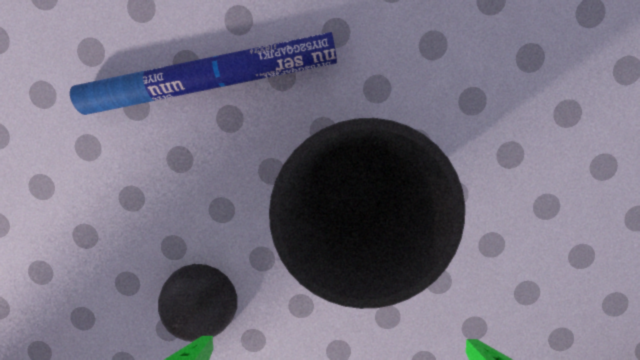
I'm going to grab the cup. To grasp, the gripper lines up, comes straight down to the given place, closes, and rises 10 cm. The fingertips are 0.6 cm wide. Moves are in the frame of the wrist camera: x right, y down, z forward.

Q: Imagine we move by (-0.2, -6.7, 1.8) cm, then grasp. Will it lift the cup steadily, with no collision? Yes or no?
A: Yes

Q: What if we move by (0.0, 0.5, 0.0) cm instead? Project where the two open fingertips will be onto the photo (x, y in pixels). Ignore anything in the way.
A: (213, 354) and (465, 357)
